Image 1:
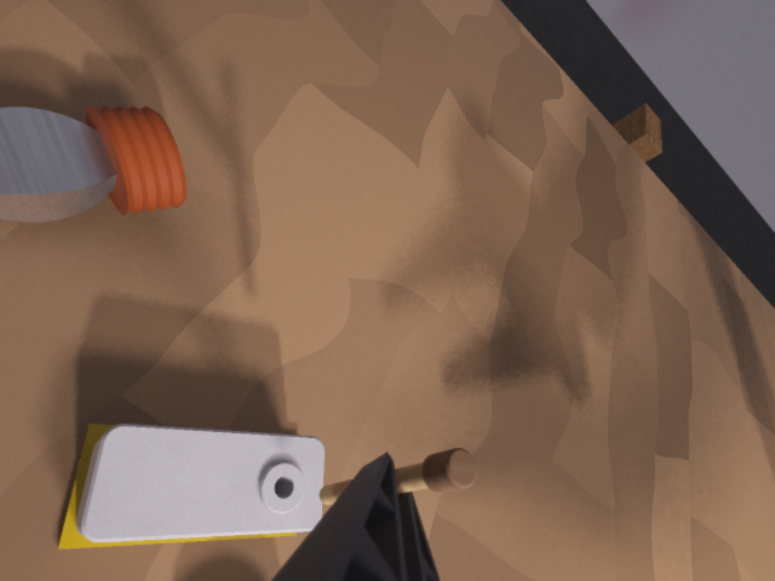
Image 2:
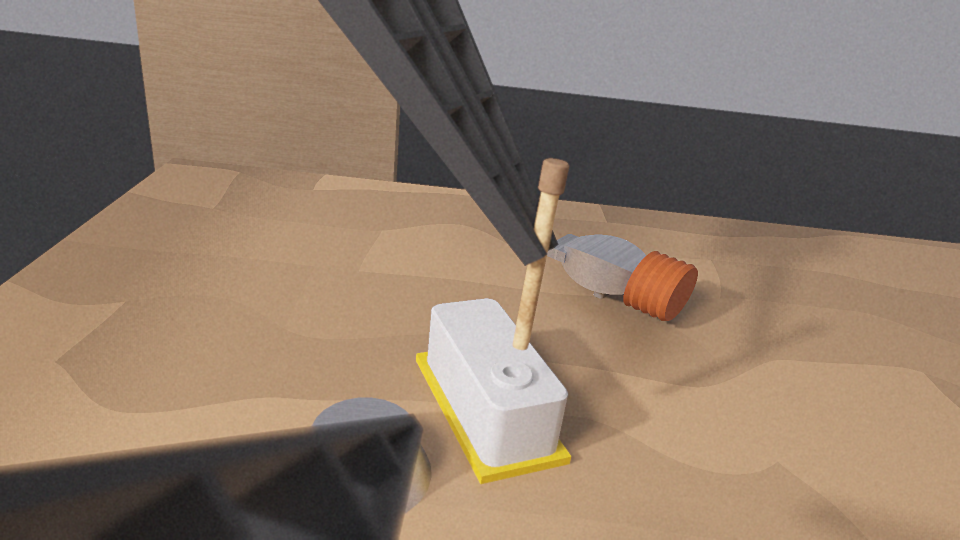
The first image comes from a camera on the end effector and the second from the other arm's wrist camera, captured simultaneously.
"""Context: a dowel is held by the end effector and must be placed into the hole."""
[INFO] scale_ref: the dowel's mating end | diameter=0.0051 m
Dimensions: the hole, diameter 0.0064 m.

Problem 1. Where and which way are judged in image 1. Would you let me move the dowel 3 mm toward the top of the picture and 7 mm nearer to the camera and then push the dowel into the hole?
Not yet. Tilt the dowel's rear end 3.8 deg toward the bottom of the picture and 2.6 deg further from the camera, pivoting on its tip. Then make that move, and slide it straight in.
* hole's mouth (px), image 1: (284, 487)
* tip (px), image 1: (327, 494)
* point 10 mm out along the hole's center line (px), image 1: (297, 486)
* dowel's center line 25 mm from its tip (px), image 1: (370, 486)
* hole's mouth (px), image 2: (511, 371)
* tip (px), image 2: (520, 346)
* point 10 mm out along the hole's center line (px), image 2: (515, 347)
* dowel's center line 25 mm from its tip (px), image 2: (534, 274)
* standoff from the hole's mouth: 16 mm
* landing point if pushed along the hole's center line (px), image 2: (514, 385)
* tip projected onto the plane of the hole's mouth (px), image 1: (304, 495)
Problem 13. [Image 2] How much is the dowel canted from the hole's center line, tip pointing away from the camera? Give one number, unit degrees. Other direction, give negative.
-4.2
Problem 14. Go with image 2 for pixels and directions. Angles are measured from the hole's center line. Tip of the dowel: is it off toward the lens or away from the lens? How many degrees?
Toward the lens, 4.2°
